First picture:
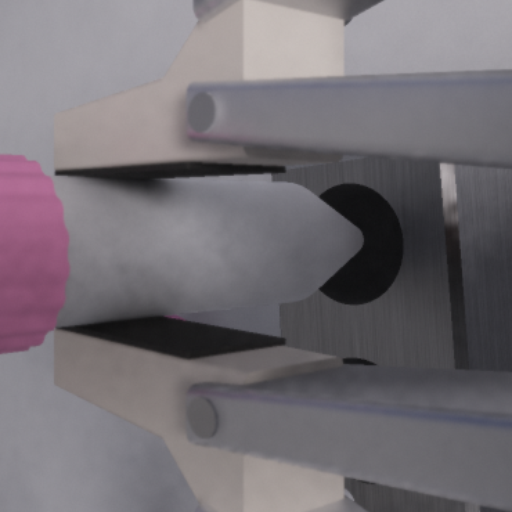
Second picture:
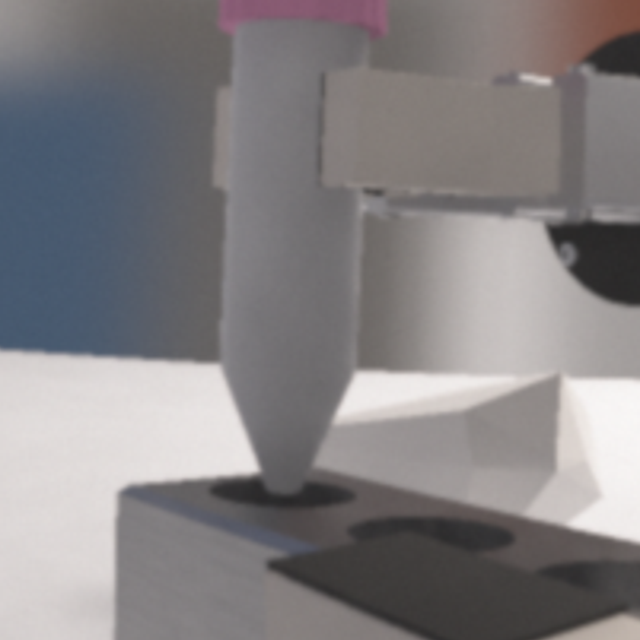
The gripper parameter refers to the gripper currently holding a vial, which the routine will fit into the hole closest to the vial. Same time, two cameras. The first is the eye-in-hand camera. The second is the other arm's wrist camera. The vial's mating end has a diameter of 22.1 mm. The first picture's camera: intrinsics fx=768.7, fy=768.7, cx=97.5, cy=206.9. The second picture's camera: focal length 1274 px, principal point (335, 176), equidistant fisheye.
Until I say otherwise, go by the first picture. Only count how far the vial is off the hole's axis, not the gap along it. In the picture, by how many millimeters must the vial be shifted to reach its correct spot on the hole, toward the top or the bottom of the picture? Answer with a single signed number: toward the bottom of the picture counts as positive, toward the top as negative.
+1 mm
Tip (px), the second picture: (283, 490)
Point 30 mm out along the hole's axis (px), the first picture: (242, 248)
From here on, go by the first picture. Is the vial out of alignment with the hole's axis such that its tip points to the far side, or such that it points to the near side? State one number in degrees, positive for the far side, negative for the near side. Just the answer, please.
0
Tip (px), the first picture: (351, 239)
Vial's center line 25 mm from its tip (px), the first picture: (265, 242)
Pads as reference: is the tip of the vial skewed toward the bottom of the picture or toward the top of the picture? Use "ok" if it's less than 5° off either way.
ok
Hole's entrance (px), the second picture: (282, 492)
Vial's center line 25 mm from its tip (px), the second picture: (289, 340)
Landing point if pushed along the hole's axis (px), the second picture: (283, 491)
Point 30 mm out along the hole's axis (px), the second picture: (289, 311)
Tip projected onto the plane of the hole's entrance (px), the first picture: (352, 239)
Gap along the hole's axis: 0 mm
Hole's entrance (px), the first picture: (348, 244)
